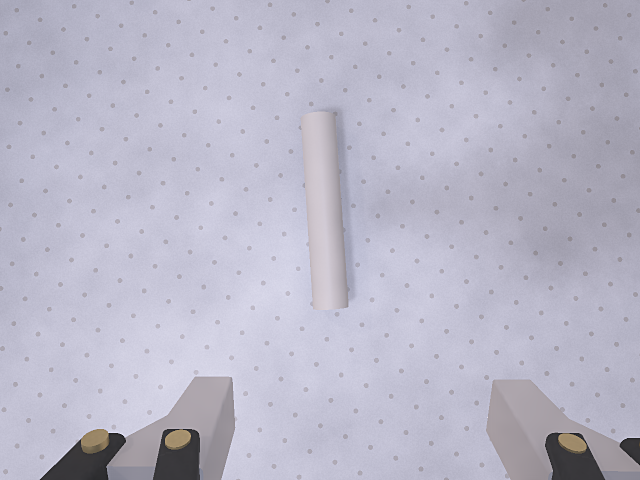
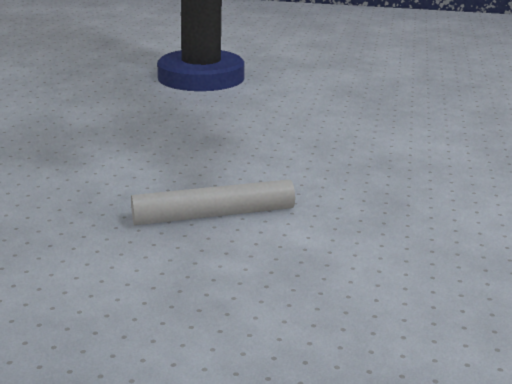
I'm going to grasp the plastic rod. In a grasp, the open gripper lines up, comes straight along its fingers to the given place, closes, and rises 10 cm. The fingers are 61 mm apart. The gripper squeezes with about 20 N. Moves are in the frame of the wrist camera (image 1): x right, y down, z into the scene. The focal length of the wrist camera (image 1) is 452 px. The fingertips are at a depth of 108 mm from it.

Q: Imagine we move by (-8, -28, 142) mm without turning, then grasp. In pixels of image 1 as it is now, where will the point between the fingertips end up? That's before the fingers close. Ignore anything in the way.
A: (323, 260)

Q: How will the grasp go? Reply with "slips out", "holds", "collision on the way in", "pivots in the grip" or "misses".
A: holds

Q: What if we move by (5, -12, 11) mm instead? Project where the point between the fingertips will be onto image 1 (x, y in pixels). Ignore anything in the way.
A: (375, 344)

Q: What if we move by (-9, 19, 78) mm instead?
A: (322, 382)

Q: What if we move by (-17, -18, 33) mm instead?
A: (296, 307)

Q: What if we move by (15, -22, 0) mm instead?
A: (424, 315)

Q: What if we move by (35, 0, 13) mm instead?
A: (489, 387)

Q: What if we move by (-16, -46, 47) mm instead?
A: (301, 220)
